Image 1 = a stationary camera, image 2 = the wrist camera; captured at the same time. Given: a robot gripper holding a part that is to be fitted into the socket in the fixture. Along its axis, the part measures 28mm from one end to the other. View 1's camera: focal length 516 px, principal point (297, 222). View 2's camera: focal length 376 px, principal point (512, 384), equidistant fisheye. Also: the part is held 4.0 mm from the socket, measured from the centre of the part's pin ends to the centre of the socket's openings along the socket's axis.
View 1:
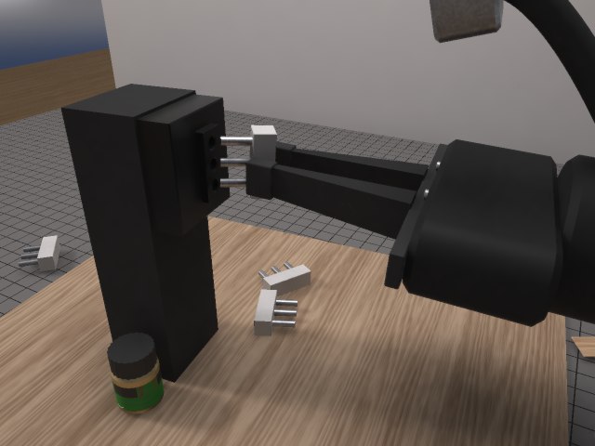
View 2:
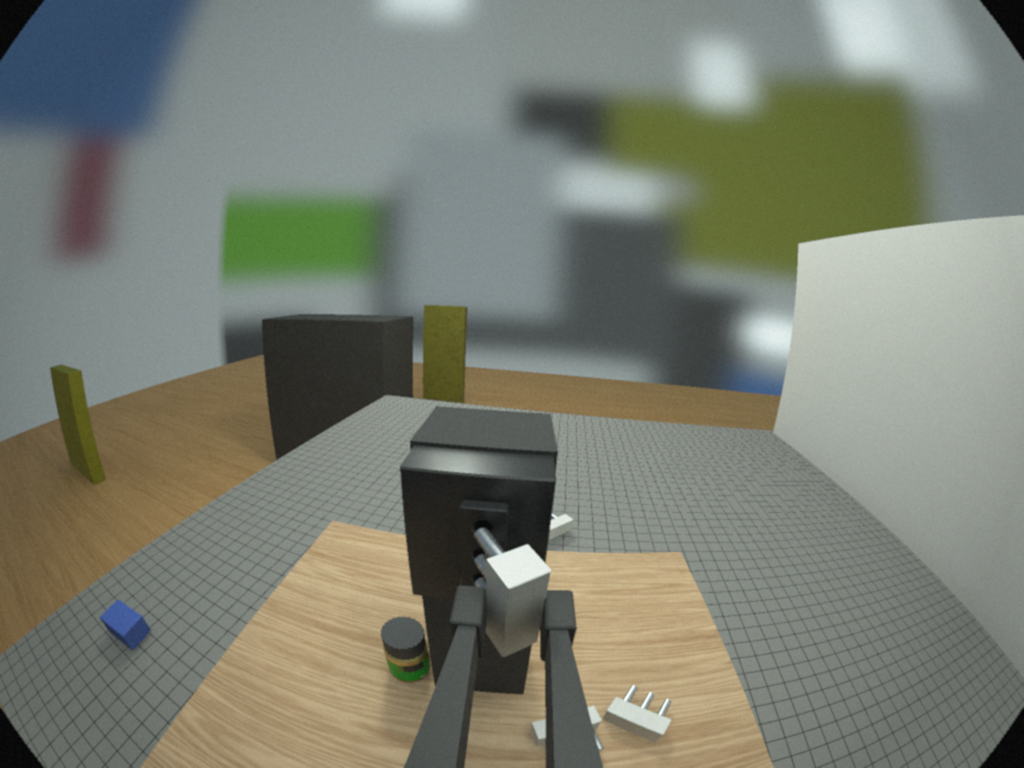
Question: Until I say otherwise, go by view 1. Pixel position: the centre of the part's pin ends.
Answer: (220, 162)

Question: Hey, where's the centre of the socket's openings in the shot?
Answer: (214, 164)

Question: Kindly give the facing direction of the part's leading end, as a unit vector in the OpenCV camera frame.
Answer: [-0.98, 0.02, -0.20]

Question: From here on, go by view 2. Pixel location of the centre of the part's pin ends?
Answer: (480, 559)

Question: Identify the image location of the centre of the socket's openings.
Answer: (482, 556)

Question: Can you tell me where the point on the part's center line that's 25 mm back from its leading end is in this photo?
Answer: (519, 612)

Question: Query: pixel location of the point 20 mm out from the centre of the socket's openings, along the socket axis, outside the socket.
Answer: (475, 596)

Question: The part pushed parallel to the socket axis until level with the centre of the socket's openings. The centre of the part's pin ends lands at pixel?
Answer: (482, 552)

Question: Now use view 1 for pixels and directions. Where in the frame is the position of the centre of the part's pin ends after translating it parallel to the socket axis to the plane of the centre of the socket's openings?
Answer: (213, 161)

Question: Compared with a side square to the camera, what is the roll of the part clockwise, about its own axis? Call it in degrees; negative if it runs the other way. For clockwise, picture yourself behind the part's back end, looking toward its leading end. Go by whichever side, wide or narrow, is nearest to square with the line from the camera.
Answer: -24

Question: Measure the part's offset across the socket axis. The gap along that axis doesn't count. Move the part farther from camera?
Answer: Yes

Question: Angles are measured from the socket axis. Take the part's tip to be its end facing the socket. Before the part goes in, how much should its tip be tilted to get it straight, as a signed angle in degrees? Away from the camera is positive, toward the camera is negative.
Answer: +32°

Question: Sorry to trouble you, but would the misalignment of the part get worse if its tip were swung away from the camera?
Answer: No

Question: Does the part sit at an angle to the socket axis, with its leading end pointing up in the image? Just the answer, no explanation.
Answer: no
